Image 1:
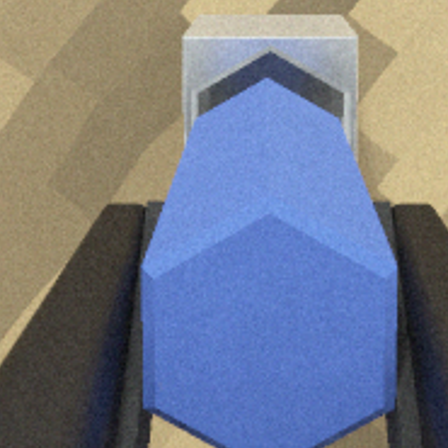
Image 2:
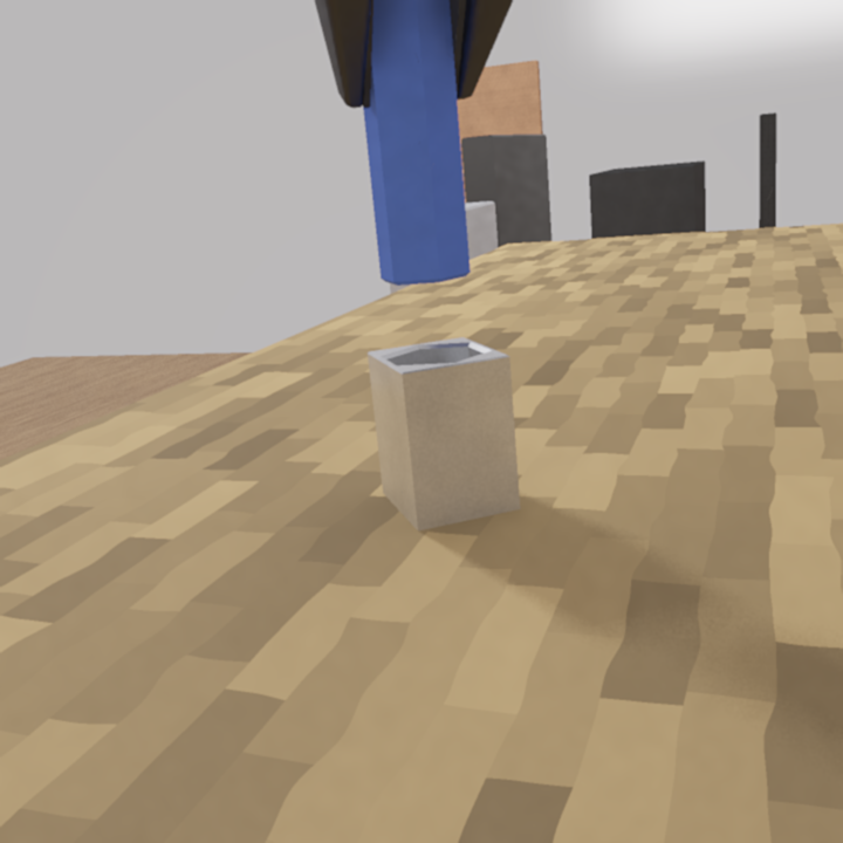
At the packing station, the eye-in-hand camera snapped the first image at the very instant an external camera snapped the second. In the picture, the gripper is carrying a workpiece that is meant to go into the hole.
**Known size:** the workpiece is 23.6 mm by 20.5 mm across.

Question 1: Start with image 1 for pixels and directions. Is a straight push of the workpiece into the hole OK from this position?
Yes. It's lined up and straight, so slide it straight in.
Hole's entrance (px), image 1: (270,135)
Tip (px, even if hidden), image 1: (267,158)
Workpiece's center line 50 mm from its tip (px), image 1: (268,272)
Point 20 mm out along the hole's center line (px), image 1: (271,164)
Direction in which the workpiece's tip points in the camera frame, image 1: [0.00, -0.11, 0.99]
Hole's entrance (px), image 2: (435,353)
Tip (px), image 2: (425,279)
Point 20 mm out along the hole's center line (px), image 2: (428,277)
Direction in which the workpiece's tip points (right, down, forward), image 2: [0.09, 0.96, 0.26]
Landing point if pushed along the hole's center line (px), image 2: (432,353)
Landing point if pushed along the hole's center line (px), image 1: (267,131)

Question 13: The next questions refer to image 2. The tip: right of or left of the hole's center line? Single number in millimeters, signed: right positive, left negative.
-0.8

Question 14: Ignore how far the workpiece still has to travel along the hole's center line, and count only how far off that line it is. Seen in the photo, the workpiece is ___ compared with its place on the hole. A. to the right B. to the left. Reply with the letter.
B

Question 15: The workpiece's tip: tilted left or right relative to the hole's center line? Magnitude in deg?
Left, 0.1°
